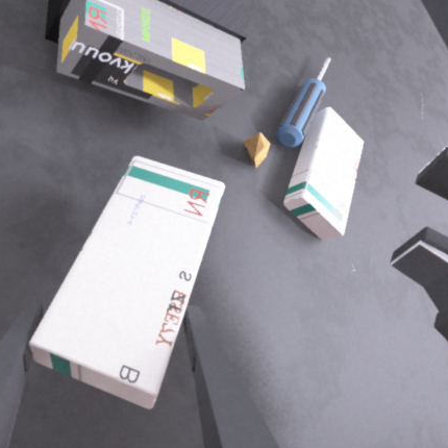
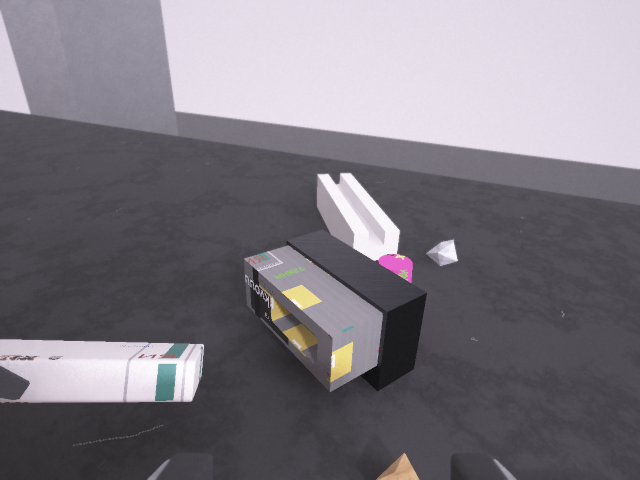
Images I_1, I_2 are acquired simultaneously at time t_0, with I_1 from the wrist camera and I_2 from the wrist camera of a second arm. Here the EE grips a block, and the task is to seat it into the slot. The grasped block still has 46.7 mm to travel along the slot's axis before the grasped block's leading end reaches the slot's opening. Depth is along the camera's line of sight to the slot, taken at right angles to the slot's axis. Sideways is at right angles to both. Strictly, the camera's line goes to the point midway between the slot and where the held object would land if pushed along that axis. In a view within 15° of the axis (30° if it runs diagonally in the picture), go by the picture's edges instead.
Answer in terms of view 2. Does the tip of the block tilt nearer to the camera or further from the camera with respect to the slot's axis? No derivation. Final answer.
Nearer
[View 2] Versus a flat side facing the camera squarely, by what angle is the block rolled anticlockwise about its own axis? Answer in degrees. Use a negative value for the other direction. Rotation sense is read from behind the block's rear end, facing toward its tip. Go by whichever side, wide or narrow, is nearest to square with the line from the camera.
-13
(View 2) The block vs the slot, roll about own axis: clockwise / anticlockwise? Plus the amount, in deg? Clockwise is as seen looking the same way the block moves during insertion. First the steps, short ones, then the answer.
Across its tip, its midline runs from (197, 387) to (200, 352)
Matched to the slot, that would run from (198, 382) to (199, 356)
So it's rolled about 29° anticlockwise
Answer: Anticlockwise, 29°
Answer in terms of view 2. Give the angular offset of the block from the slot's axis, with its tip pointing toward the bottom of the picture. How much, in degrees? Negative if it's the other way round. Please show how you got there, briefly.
Tip at (198, 369)
50 mm back along its center line: (64, 368)
If it were straight, that would be at (58, 430)
The difference has a component of 57.4 px toward the top of the picture
At about 2.73 px/mm, that's 57.4 / 2.73 = 21.0 mm
Its rear end leans asin(21.0 / 50) = 25° that way, so its tip points toward the bottom of the picture
Answer: 25
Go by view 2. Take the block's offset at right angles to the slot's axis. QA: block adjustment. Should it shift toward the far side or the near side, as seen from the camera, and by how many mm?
Far side, 1.1 mm
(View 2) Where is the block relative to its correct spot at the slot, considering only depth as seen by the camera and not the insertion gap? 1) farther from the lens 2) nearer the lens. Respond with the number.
2
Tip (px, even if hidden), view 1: (176, 181)
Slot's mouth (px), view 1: (170, 87)
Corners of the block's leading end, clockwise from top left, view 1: (134, 155), (224, 183), (216, 206), (132, 179)
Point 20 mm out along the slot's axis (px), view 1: (171, 125)
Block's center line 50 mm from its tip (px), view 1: (134, 276)
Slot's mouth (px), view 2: (292, 328)
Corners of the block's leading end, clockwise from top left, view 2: (204, 344), (201, 375), (191, 401), (195, 362)
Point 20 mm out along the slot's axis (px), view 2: (255, 344)
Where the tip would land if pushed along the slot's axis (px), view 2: (293, 328)
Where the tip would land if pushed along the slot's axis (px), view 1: (172, 87)
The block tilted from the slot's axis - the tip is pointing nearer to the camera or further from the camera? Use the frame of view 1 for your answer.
Further
